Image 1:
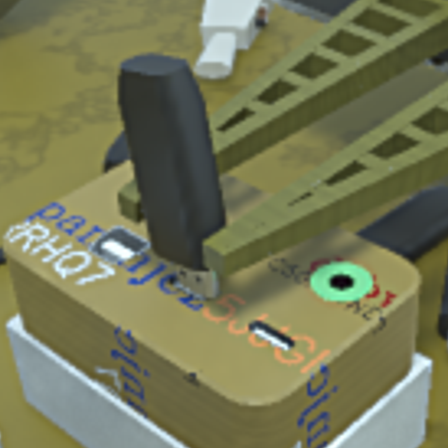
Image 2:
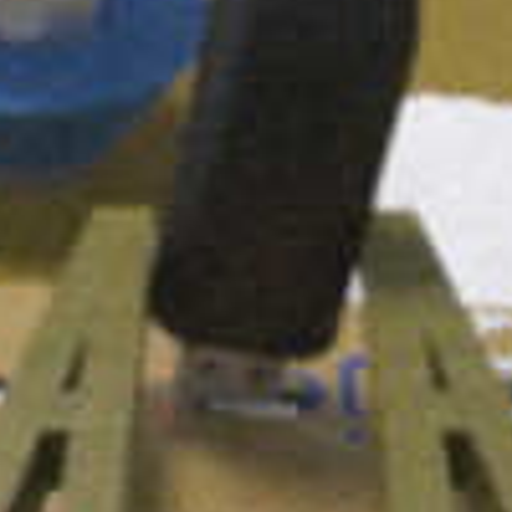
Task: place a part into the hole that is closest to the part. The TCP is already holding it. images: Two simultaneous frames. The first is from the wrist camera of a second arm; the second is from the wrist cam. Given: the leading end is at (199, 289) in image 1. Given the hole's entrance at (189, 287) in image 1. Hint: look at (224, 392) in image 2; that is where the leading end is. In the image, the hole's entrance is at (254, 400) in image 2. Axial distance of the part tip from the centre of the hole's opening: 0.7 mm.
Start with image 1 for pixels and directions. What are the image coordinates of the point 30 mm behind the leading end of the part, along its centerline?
(164, 119)
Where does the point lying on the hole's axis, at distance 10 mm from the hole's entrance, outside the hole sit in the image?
(184, 237)
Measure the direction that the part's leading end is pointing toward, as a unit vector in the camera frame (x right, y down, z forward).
[0.16, 0.82, 0.56]
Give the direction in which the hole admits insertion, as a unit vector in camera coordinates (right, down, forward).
[0.06, 0.76, 0.64]
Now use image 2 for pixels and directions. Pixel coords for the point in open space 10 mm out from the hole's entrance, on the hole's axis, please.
(262, 294)
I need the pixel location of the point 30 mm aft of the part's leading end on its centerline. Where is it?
(306, 50)
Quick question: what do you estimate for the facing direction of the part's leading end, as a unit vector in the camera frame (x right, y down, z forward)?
[-0.19, 0.88, 0.44]
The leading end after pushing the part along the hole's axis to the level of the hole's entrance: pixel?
(223, 399)
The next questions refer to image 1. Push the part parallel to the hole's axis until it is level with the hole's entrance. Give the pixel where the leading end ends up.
(200, 293)
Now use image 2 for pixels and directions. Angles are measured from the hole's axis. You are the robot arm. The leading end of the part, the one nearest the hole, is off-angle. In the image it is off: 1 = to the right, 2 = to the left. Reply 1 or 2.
2
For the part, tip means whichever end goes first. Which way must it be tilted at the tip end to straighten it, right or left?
right
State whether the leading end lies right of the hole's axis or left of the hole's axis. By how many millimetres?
Left, 2 mm
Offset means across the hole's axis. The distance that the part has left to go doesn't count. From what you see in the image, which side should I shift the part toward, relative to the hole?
The right
